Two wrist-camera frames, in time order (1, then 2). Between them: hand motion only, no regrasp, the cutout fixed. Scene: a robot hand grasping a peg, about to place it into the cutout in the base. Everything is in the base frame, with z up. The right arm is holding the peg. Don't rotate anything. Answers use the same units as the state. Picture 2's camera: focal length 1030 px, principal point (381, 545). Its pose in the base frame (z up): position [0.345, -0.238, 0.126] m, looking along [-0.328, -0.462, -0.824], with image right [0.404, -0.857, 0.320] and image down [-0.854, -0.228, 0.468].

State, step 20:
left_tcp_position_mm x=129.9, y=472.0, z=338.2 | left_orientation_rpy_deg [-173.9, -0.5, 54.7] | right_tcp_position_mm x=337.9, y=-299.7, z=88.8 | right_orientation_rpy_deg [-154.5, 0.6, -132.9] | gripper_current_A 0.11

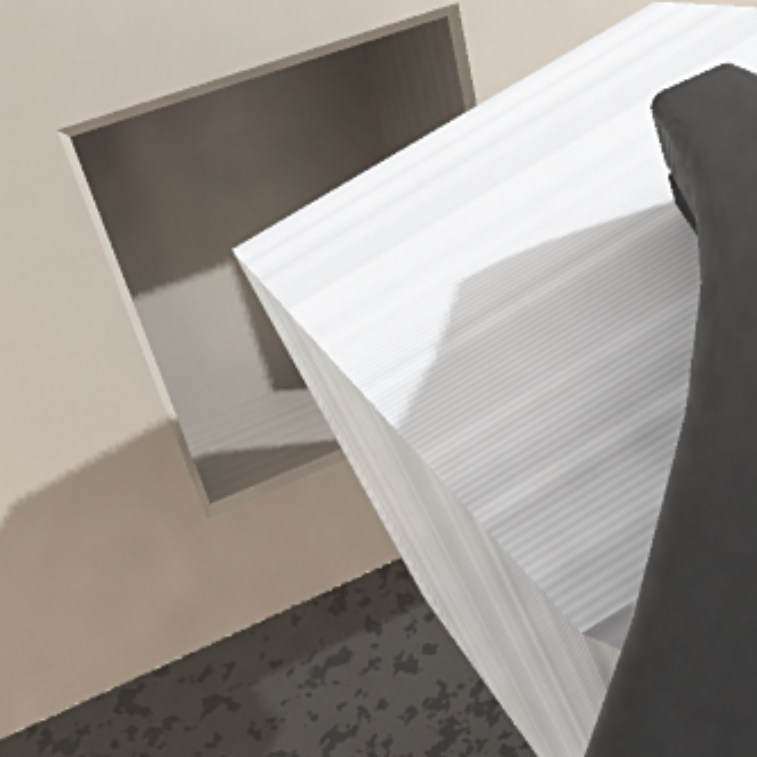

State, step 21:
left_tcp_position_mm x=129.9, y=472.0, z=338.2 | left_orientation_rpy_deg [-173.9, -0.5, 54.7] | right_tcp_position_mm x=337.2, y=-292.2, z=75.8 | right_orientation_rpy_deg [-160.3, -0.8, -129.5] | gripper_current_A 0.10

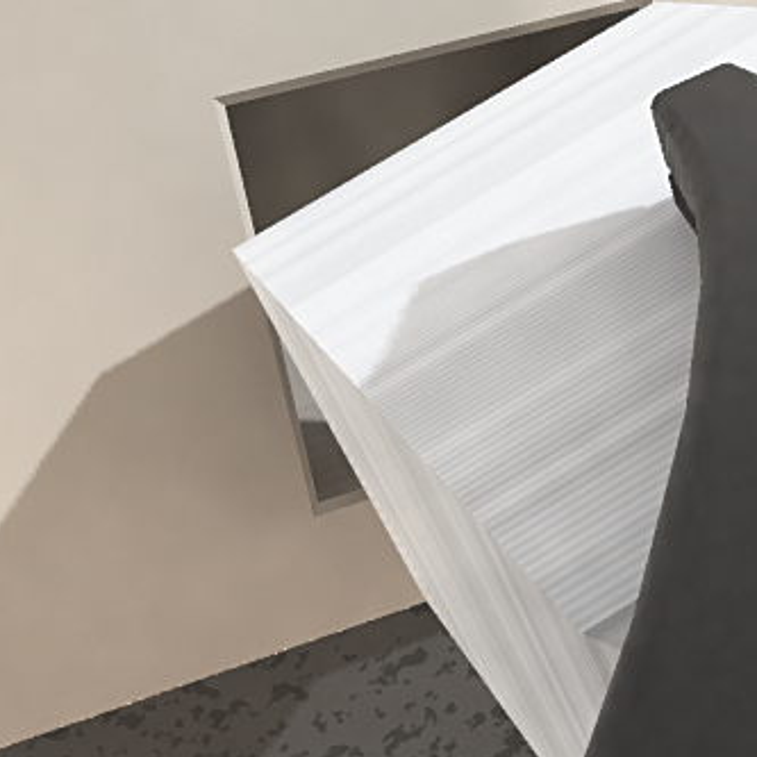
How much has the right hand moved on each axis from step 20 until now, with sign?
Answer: x=-0.7, y=7.5, z=-13.0

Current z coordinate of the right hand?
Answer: 75.8 mm

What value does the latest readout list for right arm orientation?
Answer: [-160.3, -0.8, -129.5]

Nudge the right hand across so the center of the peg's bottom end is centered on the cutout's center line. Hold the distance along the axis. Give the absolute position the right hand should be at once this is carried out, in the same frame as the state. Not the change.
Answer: x=339.2, y=-290.7, z=75.8
